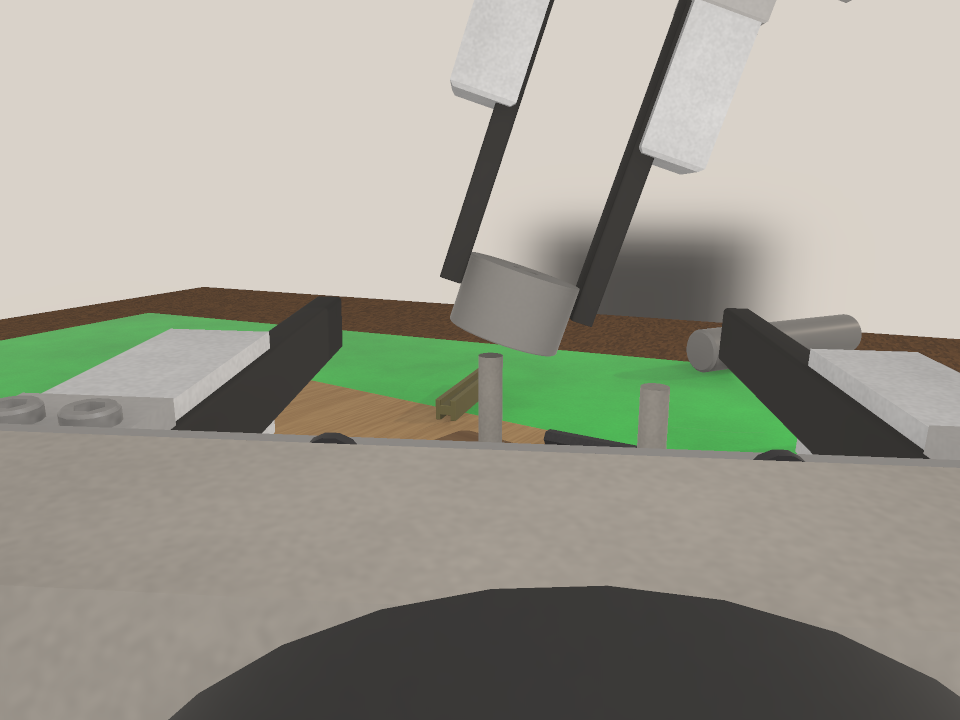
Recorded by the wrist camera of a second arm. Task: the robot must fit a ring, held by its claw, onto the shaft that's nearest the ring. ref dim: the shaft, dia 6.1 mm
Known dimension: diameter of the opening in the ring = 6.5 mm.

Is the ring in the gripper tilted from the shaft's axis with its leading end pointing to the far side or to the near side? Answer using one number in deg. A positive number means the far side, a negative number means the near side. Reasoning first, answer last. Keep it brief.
If it were straight, the ring would be seen about 79° from end-on
It's seen about 81° from end-on
Its top leans 81 - 79 = 2° to the far side, so its leading end points to the near side
Answer: -2
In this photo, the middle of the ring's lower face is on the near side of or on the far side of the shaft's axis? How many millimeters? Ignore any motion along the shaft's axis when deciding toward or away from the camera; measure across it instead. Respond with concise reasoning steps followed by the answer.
Leading end at [502, 336], shaft at [490, 355]
Gap along the axis ≈ 5.2 mm
Pushed straight on, it lands at [502, 356]
Its miss has a component of 1.3 px to the near side
Scale that way ≈ 0.9 px/mm
Offset = 1.3 / 0.9 = 1.4 mm
Answer: near side, 1.4 mm
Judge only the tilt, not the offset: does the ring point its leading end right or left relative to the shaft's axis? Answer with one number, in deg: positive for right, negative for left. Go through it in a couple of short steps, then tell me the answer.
Leading end at [502, 336]
10 mm back along its center line: [516, 297]
If it were straight, that would be at [503, 295]
The difference has a component of 12.9 px right
At about 4.11 px/mm, that's 12.9 / 4.11 = 3.1 mm
Its top leans asin(3.1 / 10) = 18° that way, so its leading end points left
Answer: -18
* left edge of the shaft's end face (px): [478, 355]
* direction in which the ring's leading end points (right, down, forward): [-0.32, 0.93, 0.20]
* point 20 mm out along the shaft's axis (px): [491, 275]
